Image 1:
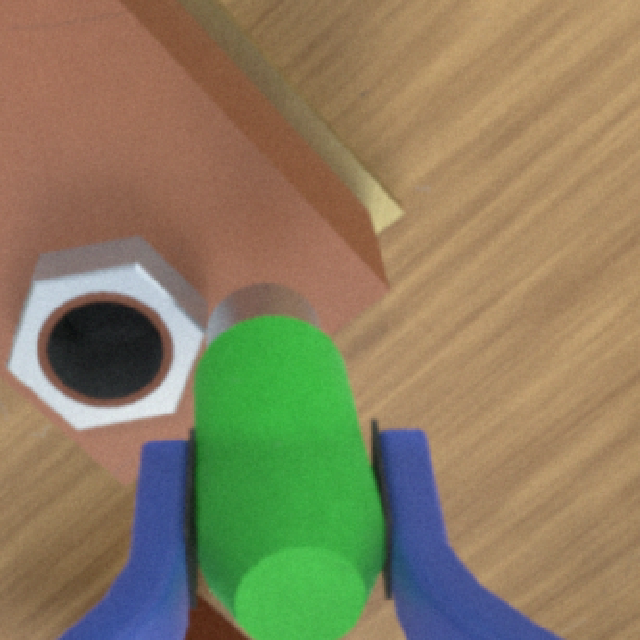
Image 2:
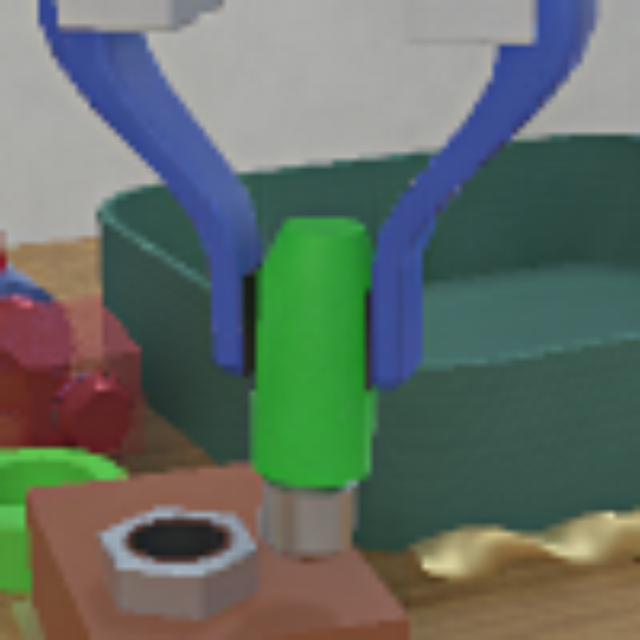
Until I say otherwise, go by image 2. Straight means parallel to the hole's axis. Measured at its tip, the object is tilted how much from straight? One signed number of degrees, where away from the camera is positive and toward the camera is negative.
-2°

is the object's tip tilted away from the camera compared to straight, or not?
no

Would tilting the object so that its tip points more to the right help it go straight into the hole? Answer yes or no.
yes

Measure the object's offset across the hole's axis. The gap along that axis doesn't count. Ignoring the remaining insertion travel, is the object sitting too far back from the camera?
No.

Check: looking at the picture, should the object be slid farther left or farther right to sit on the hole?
Farther left
